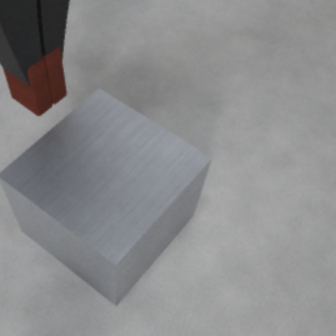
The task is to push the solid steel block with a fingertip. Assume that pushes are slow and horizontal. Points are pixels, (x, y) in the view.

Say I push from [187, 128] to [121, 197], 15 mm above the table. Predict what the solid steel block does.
It slides along with almost no turn.
